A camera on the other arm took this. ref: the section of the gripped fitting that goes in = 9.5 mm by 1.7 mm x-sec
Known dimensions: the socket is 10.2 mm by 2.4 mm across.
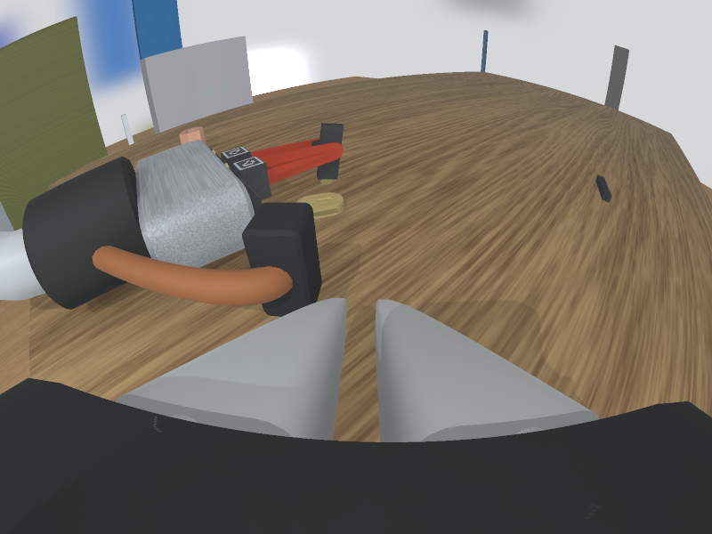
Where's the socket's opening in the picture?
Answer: [323, 199]

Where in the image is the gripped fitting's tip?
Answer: [326, 184]

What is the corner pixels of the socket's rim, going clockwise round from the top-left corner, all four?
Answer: [316, 199], [330, 197], [330, 199], [317, 201]

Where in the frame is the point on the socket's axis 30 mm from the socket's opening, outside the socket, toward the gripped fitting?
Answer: [320, 161]

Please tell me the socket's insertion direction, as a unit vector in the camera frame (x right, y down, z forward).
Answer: [0.02, 0.77, 0.64]

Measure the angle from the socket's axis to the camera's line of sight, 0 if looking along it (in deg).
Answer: 62

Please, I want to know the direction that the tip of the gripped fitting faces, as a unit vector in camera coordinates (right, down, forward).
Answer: [-0.13, 0.78, 0.62]

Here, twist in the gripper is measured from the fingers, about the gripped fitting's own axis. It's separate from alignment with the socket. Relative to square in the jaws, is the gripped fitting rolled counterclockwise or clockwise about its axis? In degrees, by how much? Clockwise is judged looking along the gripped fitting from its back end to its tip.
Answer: Can't tell exactly from this view: probably between 25° clockwise and 12° counterclockwise. A closer look or another angle would help.

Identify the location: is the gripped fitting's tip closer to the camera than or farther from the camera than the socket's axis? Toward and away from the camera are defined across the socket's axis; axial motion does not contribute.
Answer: farther

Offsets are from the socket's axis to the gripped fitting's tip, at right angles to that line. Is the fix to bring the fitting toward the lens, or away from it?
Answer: Toward the lens, 12.4 mm.

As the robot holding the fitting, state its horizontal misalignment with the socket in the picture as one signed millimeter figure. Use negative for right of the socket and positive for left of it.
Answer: -2.9 mm

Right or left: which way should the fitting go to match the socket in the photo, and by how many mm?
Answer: Left, 2.9 mm

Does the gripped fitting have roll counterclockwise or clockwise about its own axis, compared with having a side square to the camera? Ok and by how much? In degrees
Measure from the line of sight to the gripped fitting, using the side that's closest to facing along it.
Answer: Unclear from this view: somewhere between 9° clockwise and 28° counterclockwise. A closer look or another angle would help.

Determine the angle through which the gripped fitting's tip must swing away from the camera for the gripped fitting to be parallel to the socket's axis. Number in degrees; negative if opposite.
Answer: 1

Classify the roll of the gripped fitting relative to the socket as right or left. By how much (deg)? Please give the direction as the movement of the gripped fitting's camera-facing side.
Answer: Unclear from this view: somewhere between 33° left and 5° right. A closer look or another angle would help.
